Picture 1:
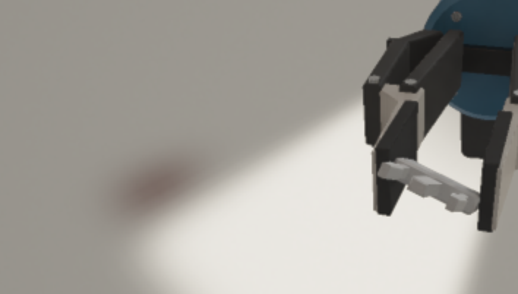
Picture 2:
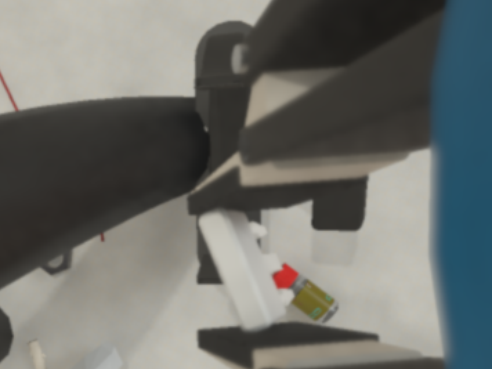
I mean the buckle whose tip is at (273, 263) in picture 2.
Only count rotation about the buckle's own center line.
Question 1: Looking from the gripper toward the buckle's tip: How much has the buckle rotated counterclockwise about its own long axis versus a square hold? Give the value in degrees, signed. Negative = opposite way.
18
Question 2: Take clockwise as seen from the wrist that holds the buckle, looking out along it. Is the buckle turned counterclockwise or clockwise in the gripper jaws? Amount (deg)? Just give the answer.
18° counterclockwise
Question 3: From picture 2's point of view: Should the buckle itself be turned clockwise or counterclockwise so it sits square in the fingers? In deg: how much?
18° clockwise
